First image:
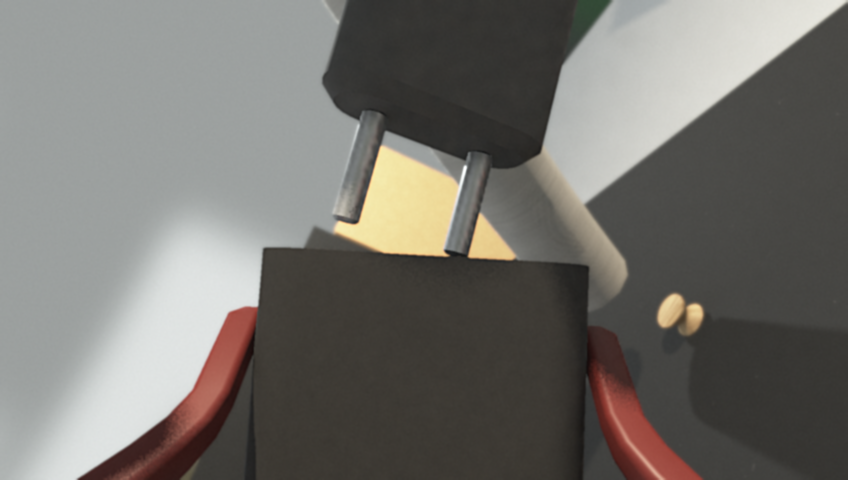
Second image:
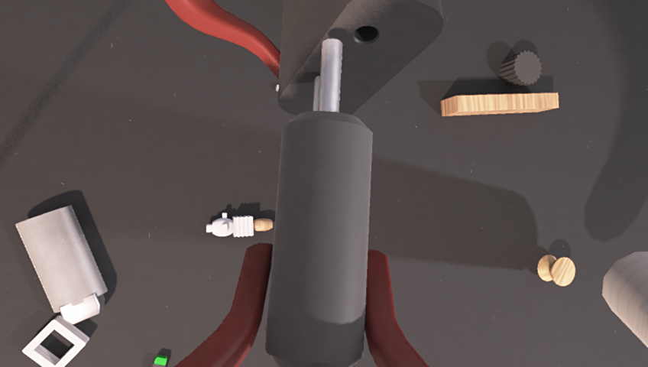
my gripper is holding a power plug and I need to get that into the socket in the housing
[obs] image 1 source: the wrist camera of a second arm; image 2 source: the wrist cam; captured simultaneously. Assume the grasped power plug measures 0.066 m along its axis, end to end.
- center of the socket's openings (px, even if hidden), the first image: (402, 256)
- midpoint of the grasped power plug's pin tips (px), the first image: (401, 239)
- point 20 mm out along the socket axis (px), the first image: (409, 139)
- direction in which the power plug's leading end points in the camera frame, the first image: [-0.26, 0.96, -0.13]
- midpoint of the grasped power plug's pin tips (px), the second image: (327, 61)
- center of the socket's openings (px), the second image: (345, 58)
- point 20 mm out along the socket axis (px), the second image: (346, 132)
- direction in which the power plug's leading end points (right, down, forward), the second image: [0.06, -0.99, 0.16]
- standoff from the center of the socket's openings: 2 mm
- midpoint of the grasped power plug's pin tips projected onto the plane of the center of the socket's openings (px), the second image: (327, 52)
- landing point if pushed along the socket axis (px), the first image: (400, 254)

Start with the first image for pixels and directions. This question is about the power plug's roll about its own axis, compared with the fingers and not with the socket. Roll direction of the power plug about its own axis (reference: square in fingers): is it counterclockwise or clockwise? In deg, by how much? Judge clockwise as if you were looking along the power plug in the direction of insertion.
clockwise, 5 deg

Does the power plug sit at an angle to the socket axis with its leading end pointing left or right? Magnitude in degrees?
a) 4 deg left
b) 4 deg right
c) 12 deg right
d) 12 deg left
d

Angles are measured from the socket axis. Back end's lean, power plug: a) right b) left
a

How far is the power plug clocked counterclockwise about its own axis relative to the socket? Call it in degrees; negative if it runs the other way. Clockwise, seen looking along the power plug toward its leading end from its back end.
20

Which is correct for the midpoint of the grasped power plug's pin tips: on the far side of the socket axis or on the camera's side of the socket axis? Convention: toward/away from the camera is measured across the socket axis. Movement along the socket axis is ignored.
camera's side

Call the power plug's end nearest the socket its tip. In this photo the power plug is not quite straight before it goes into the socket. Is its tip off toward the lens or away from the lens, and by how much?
Toward the lens, 2°

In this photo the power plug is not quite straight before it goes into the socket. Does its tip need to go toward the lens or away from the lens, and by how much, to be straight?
Away from the lens, 2°

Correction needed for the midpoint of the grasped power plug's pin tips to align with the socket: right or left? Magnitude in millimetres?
0 mm

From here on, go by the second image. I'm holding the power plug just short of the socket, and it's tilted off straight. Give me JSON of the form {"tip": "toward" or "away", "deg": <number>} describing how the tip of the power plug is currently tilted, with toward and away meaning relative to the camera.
{"tip": "toward", "deg": 11}

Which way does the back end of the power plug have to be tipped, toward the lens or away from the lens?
Toward the lens

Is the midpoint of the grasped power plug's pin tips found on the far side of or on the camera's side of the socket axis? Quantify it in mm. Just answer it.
camera's side, 2 mm
